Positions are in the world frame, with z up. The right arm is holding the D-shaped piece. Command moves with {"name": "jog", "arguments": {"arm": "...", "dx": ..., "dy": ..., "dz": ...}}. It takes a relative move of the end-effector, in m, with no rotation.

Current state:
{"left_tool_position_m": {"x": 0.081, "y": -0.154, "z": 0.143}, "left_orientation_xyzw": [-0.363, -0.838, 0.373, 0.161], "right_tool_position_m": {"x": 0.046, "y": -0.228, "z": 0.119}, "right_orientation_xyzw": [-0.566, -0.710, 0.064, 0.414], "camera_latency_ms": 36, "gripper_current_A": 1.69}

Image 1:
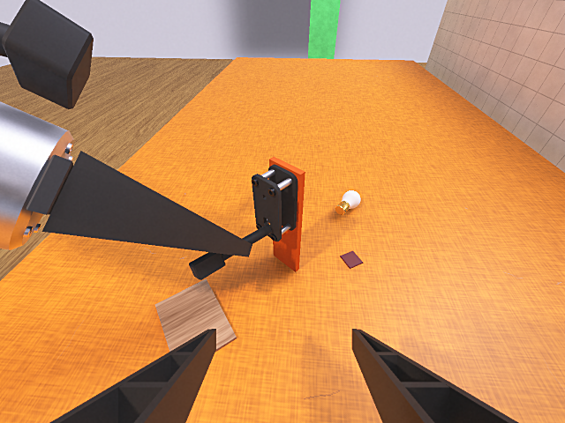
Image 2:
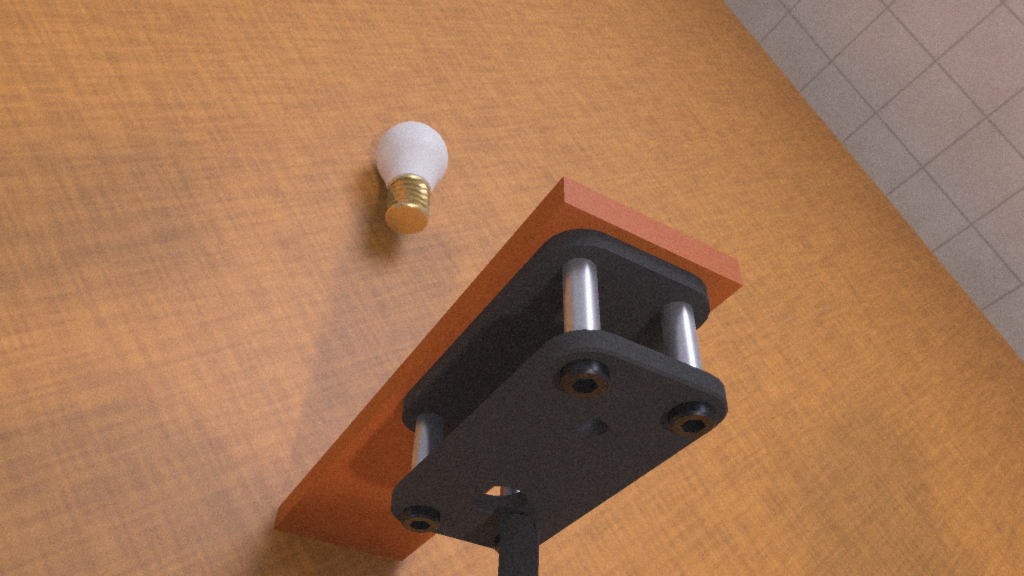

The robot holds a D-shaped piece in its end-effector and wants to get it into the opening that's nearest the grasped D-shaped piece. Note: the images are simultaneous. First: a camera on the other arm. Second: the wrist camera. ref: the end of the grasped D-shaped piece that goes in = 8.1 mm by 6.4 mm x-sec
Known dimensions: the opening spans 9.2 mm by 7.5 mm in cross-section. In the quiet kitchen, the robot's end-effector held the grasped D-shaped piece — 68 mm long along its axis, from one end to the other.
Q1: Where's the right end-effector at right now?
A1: {"x": 0.046, "y": -0.228, "z": 0.119}
